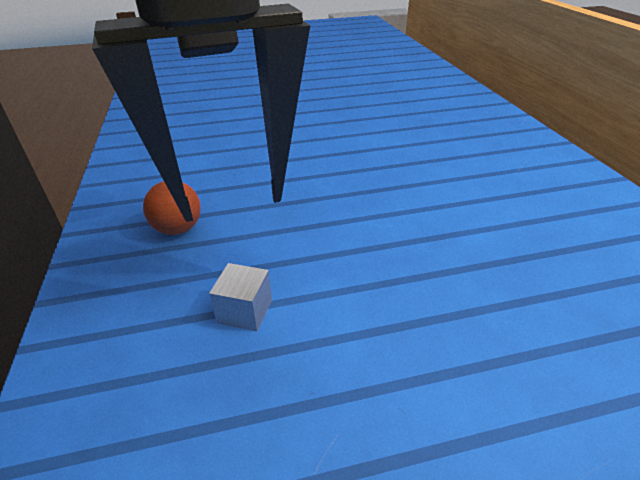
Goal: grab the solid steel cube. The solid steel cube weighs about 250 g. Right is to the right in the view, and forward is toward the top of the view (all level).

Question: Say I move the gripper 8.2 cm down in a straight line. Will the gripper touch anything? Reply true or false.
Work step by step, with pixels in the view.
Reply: Path of the gripper's tip: [234, 210] to [248, 293]
Height above the table: 7.6 cm to -0.6 cm
After 7.6 cm, a finger hits the table at [282, 280].
Answer: true
